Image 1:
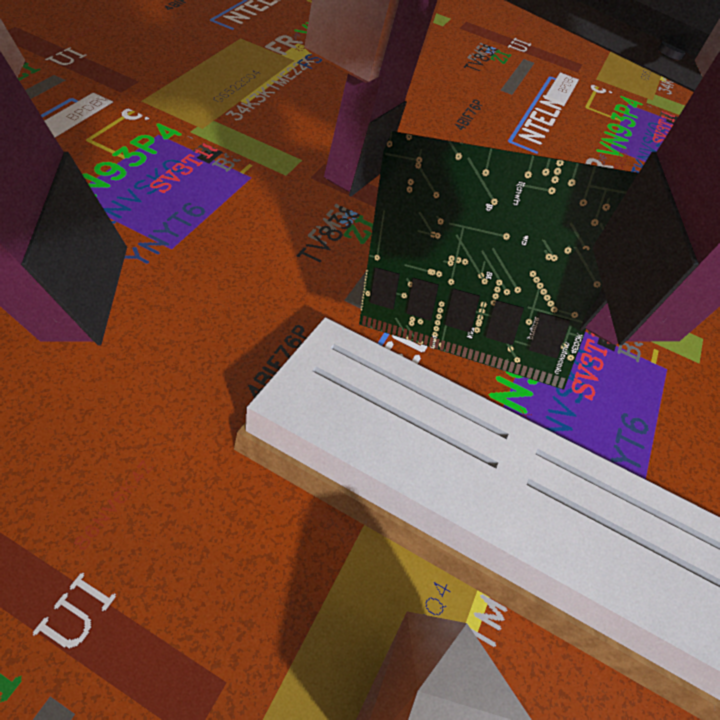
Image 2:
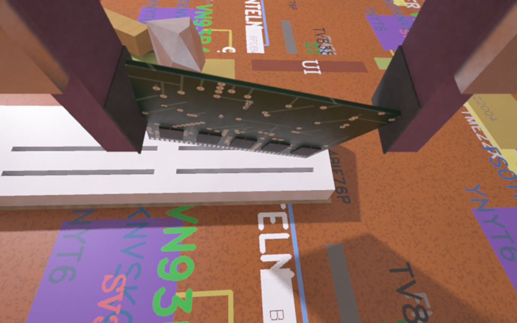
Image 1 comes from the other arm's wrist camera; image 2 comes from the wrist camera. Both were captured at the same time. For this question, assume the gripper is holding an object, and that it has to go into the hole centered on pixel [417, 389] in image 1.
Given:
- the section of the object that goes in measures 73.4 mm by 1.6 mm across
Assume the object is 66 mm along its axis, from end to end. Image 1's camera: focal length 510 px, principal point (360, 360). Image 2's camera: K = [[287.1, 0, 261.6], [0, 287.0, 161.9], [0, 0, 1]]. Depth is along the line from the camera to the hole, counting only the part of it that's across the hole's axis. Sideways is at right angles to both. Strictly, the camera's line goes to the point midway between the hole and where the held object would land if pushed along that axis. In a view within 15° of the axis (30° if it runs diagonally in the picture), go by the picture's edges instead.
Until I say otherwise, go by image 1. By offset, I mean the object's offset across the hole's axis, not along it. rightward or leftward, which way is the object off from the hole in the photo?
rightward

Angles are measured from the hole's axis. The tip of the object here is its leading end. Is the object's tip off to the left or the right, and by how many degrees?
The right, 11°

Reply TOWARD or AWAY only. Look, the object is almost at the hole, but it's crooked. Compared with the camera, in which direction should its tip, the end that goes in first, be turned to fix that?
AWAY

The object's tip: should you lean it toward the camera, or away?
away

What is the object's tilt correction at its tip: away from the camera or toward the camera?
The tip needs 18° away from the camera.

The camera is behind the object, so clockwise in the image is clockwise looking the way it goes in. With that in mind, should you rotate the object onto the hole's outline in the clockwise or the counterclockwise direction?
Rotate it in the counterclockwise direction.

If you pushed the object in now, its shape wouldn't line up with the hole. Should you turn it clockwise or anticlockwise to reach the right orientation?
Turn it anticlockwise.

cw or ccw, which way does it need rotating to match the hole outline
ccw
